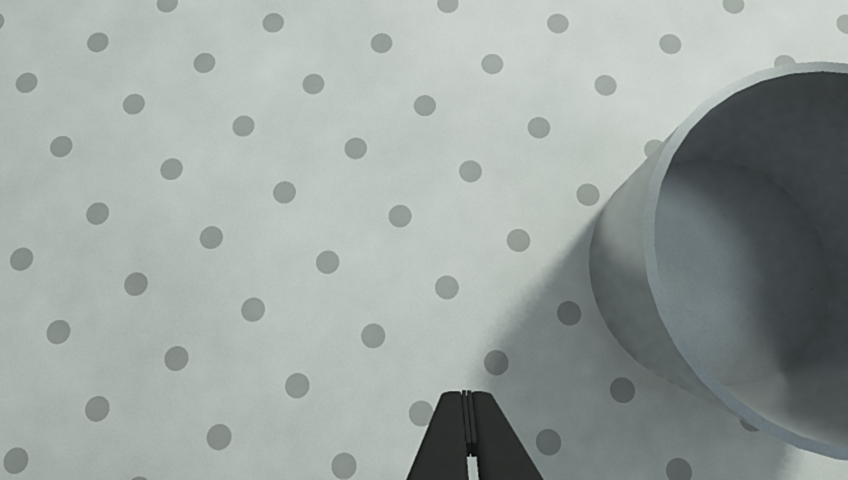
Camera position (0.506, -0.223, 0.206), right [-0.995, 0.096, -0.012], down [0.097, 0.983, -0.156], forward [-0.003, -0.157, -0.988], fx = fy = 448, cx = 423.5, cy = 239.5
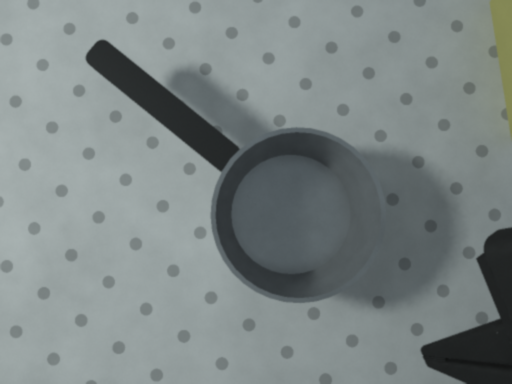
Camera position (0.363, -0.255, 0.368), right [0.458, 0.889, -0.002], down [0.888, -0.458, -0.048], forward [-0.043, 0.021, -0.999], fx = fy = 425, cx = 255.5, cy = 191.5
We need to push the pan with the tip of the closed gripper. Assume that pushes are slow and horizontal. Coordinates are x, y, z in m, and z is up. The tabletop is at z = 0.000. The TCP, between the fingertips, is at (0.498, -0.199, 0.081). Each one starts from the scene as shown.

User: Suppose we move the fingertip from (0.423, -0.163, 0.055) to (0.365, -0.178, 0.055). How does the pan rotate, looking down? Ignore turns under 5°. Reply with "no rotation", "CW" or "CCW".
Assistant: CCW

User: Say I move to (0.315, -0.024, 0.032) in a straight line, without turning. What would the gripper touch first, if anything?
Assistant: Nothing

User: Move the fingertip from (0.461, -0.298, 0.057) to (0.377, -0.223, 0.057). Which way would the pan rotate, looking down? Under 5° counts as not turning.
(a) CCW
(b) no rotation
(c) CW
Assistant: a

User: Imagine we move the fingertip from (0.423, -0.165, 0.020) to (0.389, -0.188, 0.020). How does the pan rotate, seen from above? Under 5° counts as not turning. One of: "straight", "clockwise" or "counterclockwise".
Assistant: counterclockwise

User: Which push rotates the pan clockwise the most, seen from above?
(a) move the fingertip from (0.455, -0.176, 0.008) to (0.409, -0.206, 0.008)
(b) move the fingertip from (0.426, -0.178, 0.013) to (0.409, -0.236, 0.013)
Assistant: (b)

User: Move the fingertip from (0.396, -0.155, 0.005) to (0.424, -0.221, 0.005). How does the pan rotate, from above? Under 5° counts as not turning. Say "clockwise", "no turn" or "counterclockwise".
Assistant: clockwise
